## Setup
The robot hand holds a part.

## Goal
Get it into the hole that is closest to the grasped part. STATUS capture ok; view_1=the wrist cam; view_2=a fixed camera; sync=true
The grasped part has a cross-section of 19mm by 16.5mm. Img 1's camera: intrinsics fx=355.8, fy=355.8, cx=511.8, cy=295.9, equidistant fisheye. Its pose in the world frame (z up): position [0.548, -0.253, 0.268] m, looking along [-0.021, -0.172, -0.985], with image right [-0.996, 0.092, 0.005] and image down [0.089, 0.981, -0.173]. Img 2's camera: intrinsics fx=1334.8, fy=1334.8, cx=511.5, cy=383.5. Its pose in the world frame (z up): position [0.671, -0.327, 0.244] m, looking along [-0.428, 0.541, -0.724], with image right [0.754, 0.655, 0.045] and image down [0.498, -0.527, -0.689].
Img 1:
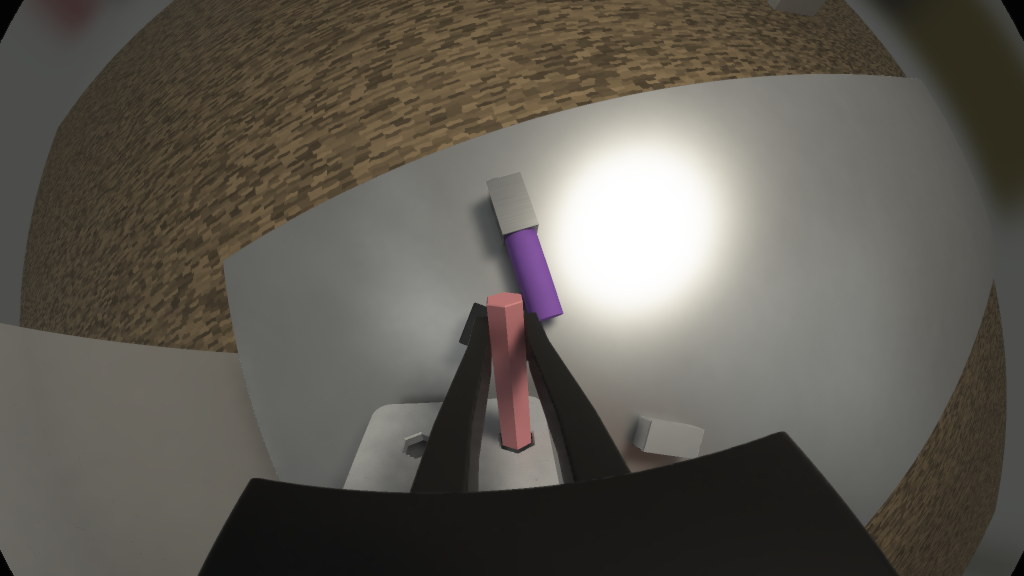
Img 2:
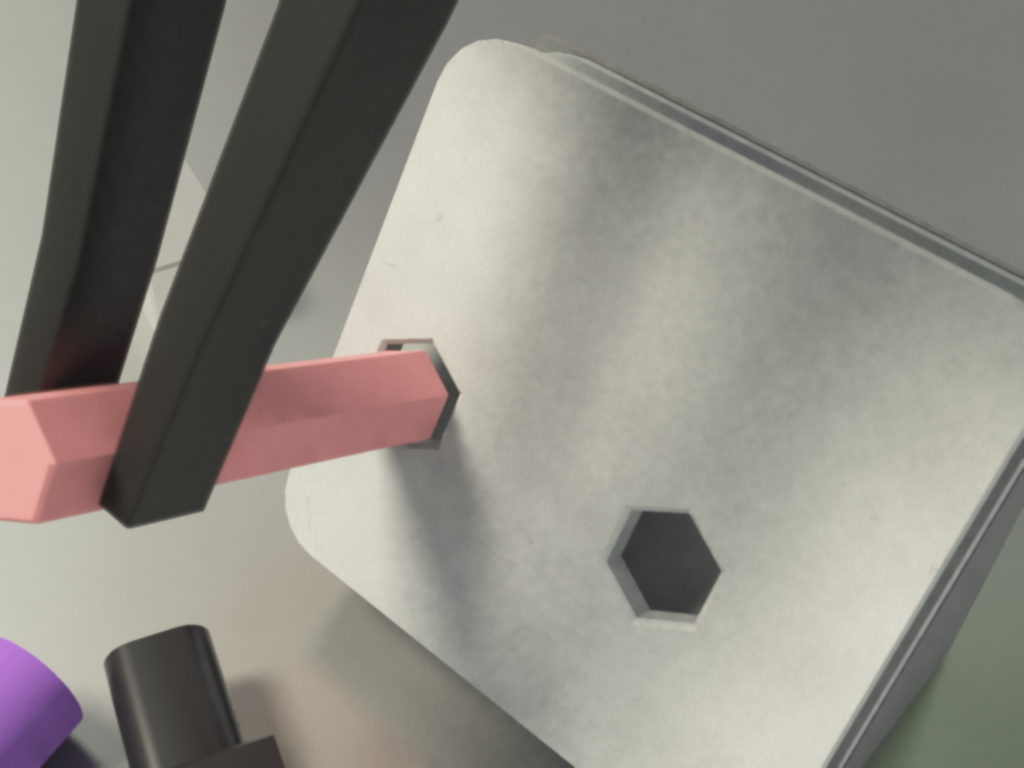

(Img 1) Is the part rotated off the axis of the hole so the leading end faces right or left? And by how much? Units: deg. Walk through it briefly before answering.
Leading end at (516, 439)
50 mm back along its center line: (510, 369)
If it were straight, that would be at (509, 369)
The difference has a component of 0.5 px right
At about 1.96 px/mm, that's 0.5 / 1.96 = 0.3 mm
Its rear end leans asin(0.3 / 50) = 0° that way
Final answer: 0°

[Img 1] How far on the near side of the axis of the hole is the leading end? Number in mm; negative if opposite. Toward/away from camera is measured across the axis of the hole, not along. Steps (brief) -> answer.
Img 1: leading end at (516, 439), hole at (516, 439)
Img 2: leading end at (409, 394), hole at (410, 394)
Let g be the gap along the axis, d the offset away from img 1's camera, and s the offset to the right in img 1
s ≈ 0.0 mm
In img 1 it looks 0.1 mm out along the axis: 0.72 g + 0.69 d = 0.1
In img 2 it looks 0.0 mm across the axis (down is positive): 0.79 d - 0.61 s = 0.0
Solving: g = 0.1 mm, d = 0.0 mm
Final answer: 0.0

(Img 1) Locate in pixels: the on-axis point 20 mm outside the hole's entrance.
(514, 414)

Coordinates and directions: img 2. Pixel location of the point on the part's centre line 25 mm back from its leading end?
(321, 408)

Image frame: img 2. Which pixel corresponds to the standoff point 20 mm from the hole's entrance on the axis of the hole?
(341, 405)

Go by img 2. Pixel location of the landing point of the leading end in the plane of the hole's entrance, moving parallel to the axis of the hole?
(410, 393)

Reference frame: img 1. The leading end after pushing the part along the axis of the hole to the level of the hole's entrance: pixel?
(516, 439)
